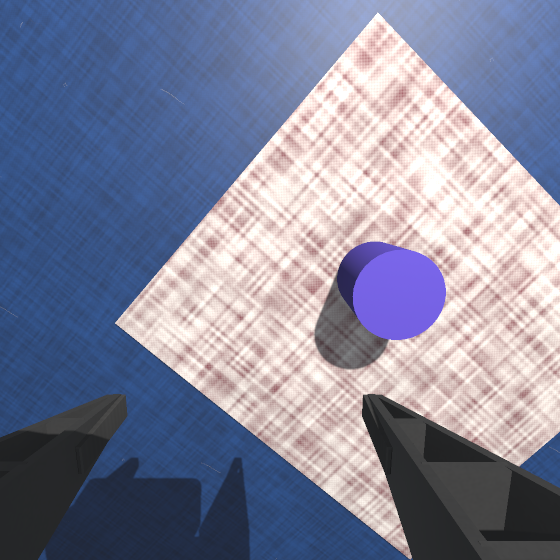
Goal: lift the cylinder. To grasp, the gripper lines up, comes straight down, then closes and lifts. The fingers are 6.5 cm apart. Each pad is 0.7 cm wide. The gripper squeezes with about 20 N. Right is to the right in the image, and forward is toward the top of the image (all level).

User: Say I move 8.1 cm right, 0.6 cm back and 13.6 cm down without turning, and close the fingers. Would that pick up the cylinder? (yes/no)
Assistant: yes

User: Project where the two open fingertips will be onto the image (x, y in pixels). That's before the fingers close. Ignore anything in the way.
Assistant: (339, 303) and (437, 302)

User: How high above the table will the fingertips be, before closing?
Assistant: 3.7 cm

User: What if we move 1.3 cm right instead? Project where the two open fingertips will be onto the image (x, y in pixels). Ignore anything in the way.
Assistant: (175, 405) and (410, 405)

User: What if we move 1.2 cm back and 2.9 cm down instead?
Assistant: (163, 392) and (342, 392)

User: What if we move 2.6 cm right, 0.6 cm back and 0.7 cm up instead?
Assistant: (215, 438) and (465, 439)
